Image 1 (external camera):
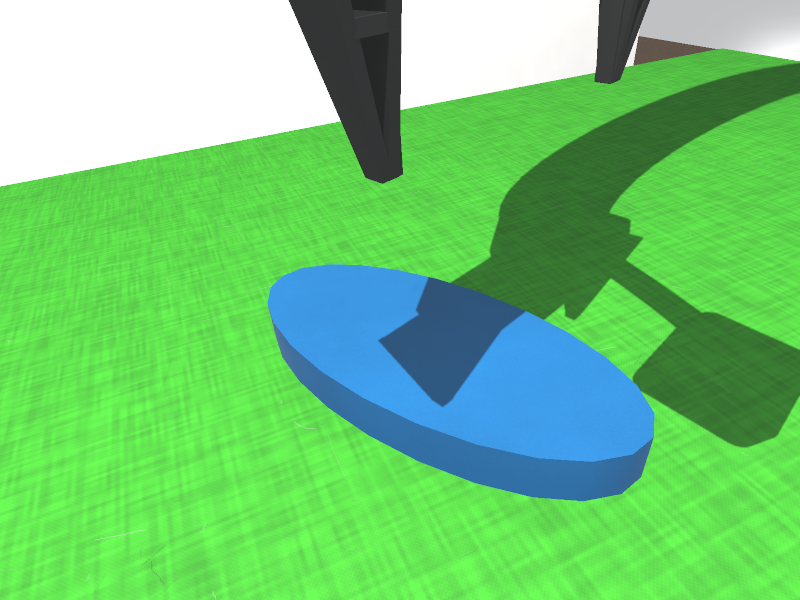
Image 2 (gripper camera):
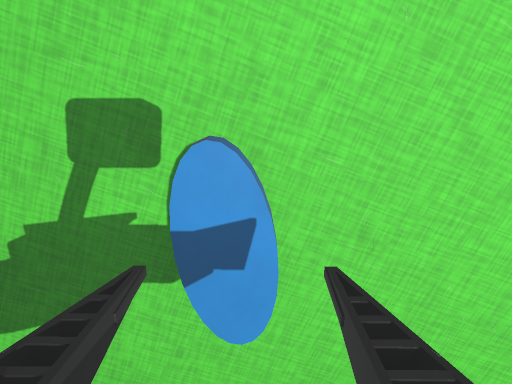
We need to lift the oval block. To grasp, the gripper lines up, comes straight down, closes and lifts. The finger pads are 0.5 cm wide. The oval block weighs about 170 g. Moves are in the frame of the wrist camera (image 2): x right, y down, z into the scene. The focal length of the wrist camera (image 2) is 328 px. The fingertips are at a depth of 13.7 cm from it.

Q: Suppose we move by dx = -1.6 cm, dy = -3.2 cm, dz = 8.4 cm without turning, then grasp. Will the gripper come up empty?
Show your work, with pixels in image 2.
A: Open fingertips: (164, 193) and (273, 193)
Their height above the table: 2.4 cm
Way in: clear.
Between the pads: nothing. They close 0.5 cm short of it.
Answer: Yes

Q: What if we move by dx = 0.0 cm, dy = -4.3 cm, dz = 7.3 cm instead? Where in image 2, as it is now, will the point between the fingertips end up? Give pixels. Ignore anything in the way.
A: (242, 175)

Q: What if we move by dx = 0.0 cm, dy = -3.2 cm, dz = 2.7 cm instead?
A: (238, 192)
